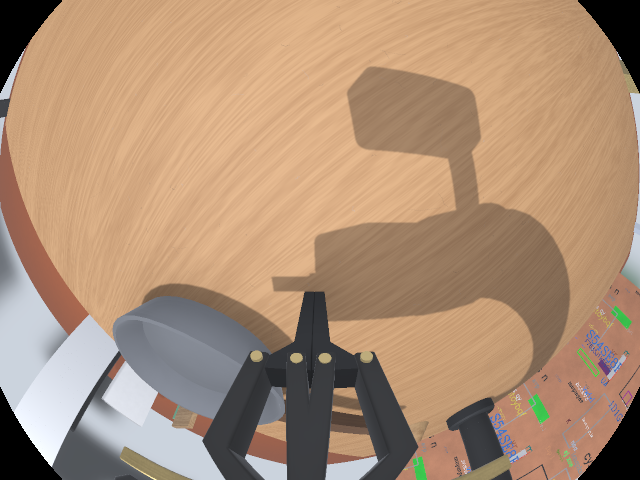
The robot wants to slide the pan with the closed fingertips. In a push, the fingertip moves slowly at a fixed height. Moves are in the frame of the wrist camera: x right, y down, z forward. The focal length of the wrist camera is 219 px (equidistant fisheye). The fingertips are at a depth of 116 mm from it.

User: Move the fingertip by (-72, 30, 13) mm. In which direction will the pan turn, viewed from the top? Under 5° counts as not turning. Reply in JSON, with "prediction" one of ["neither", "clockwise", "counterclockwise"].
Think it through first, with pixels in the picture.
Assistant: The push goes from (314, 302) to (211, 332).
In the picture, it goes mostly left.
The center of mass is at (213, 372). Projected to the push's height, it's at (215, 367).
The push's line passes above the center of mass.
Pushing left, above the center of mass, turns it counterclockwise.
Answer: {"prediction": "counterclockwise"}
